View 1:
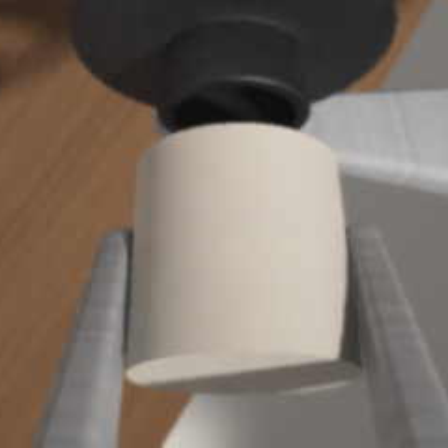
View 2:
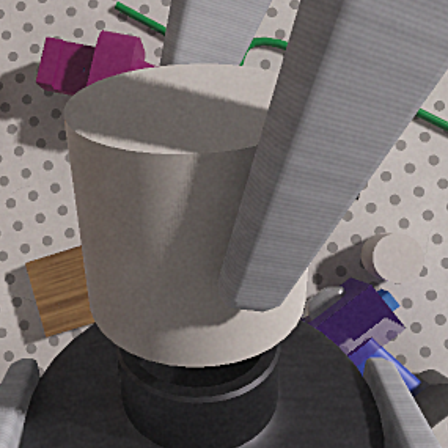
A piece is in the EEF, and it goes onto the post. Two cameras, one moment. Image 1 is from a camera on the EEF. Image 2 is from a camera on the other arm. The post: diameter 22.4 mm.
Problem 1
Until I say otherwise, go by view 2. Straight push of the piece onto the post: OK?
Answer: Yes. It's lined up and straight, so guide it straight on.
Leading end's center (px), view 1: (236, 167)
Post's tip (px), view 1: (234, 117)
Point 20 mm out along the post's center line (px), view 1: (239, 257)
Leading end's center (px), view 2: (196, 289)
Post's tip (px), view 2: (197, 335)
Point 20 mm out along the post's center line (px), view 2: (193, 208)
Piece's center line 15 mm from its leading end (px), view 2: (192, 188)
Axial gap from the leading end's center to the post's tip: 0.8 cm
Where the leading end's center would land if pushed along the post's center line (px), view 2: (197, 335)
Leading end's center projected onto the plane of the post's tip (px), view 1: (234, 117)
